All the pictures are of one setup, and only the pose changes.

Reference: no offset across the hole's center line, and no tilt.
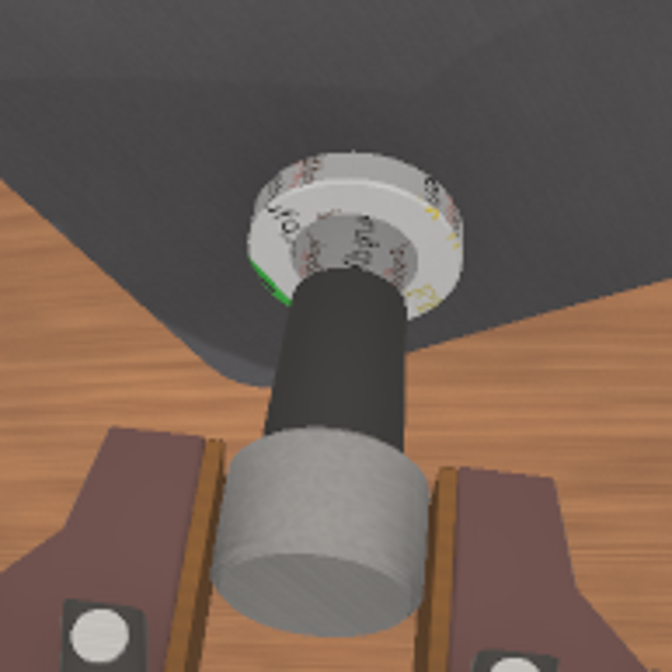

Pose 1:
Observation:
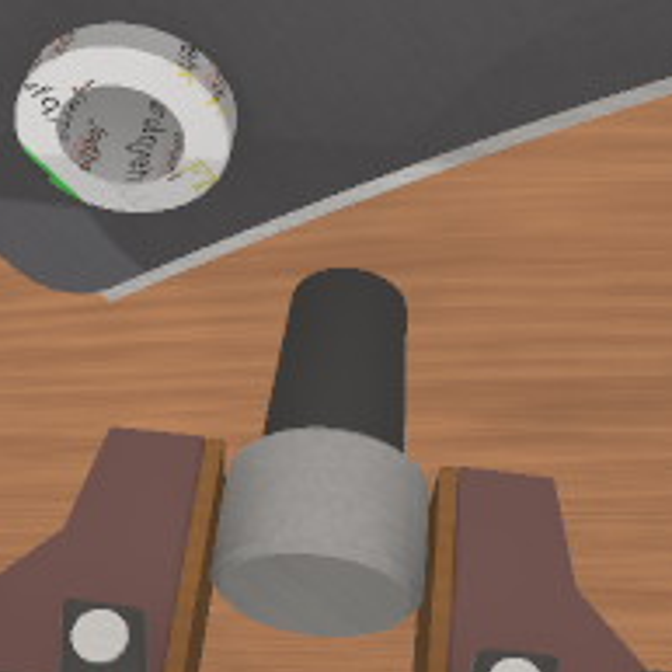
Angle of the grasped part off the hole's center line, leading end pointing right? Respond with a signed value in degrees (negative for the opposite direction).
0
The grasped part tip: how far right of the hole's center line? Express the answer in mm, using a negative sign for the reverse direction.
28.4
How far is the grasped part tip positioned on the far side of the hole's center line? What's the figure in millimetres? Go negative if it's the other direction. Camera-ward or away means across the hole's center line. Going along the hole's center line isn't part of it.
7.2
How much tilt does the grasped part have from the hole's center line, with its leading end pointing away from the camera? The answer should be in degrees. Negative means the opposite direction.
0
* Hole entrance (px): (119, 136)
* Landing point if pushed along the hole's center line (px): (357, 232)
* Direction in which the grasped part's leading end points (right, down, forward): [0.11, -0.88, 0.46]

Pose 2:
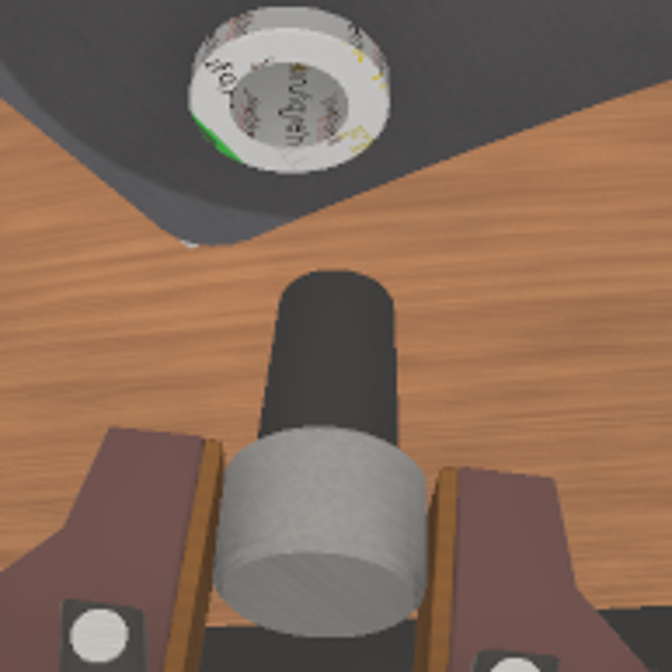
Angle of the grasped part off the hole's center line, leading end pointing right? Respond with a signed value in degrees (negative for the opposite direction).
2
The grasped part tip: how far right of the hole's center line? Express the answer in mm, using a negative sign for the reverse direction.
6.3
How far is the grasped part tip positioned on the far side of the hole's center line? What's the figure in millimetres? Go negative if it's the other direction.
4.4
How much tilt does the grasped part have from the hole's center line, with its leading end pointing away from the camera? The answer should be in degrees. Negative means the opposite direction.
5
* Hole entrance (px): (288, 106)
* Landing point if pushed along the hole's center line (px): (339, 134)
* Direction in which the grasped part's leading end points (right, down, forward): [0.06, -0.88, 0.48]

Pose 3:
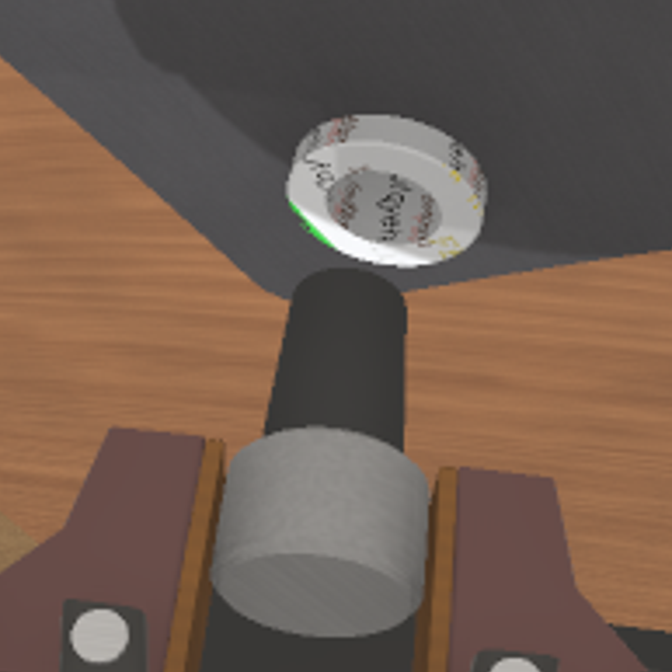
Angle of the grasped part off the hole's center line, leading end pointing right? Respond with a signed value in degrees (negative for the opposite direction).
-5
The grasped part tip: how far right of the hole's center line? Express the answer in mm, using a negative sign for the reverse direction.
-1.3
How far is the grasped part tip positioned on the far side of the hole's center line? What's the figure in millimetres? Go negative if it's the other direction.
-6.0
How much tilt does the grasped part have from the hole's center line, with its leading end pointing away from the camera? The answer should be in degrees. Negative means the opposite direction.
9
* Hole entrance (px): (383, 209)
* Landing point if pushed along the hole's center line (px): (379, 177)
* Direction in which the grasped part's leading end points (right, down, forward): [0.11, -0.88, 0.46]

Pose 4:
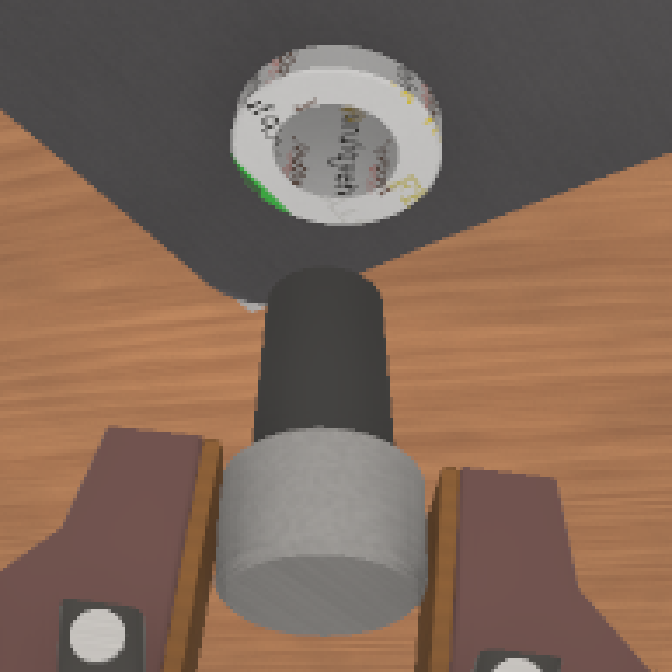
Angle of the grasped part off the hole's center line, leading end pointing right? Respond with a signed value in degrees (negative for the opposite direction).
-4
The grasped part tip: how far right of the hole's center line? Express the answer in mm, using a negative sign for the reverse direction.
0.7
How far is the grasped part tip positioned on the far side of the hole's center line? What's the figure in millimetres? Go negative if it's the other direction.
6.6
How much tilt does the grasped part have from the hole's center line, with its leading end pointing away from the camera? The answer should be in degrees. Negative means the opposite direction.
0
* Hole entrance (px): (335, 153)
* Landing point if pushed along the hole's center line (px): (336, 194)
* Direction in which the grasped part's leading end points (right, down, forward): [0.02, -0.88, 0.47]

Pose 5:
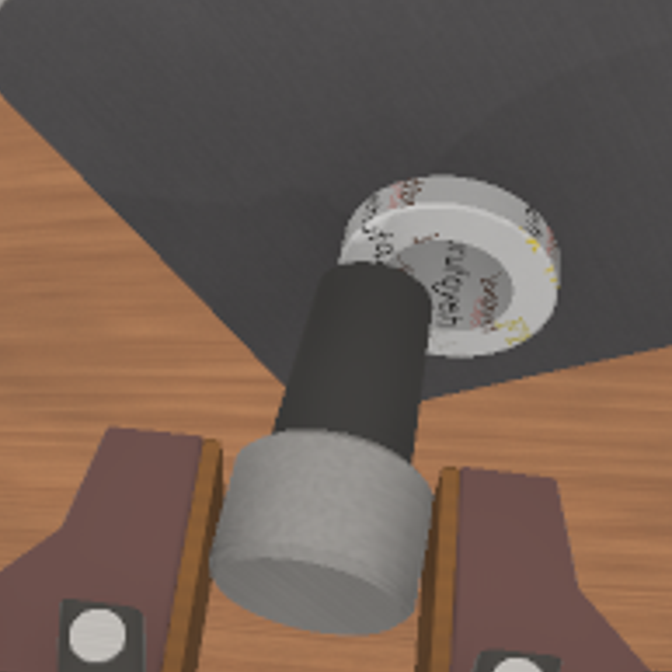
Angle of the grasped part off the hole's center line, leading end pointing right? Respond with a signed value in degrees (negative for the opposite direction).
2
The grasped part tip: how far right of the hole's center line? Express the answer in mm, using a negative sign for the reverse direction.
-7.6
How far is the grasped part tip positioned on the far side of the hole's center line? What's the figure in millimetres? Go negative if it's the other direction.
-0.2
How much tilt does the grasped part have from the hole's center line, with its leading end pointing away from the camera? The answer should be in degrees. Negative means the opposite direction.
-5
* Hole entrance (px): (447, 287)
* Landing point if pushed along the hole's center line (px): (379, 275)
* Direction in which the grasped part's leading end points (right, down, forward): [0.21, -0.90, 0.39]

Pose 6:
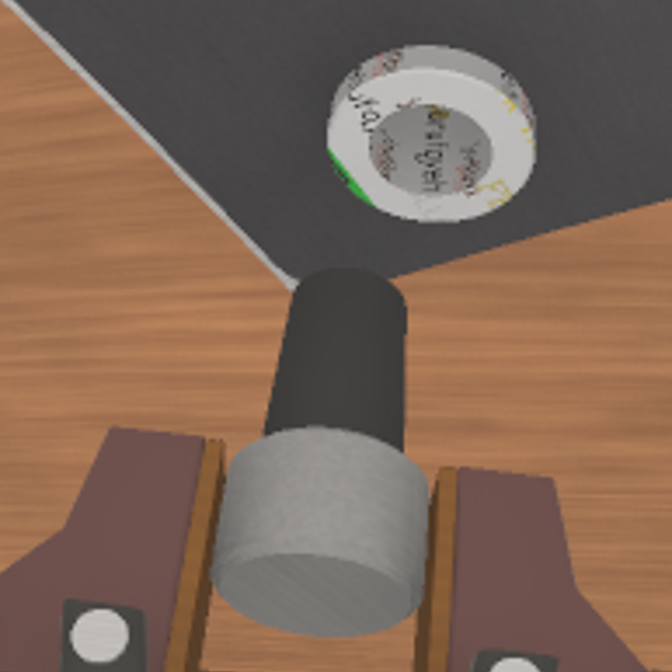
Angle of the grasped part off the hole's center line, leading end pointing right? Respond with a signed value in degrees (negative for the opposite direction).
-1
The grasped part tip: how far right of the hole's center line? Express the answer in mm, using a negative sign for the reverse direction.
-7.1
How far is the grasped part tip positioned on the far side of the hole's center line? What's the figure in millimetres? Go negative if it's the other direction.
5.8
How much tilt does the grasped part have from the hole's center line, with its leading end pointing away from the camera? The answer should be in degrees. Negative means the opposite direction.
1
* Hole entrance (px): (430, 152)
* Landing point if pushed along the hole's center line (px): (366, 180)
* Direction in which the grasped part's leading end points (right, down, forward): [0.11, -0.88, 0.46]

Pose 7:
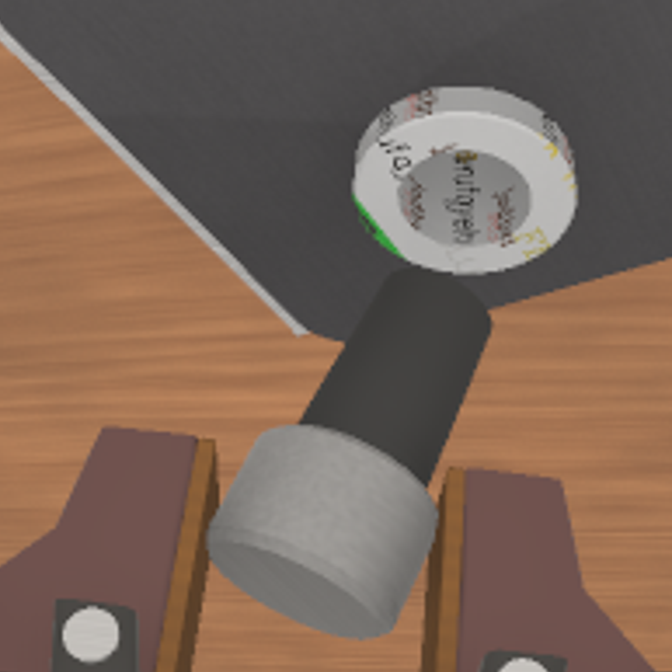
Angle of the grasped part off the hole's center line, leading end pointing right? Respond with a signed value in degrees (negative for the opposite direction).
20
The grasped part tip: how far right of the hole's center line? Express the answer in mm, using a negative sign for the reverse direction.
-2.6
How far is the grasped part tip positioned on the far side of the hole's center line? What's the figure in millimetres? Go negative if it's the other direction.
5.8
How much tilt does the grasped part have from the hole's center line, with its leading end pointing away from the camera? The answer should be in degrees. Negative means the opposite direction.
-5
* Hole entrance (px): (464, 200)
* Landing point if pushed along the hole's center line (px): (439, 236)
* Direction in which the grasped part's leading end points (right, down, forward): [0.43, -0.84, 0.32]
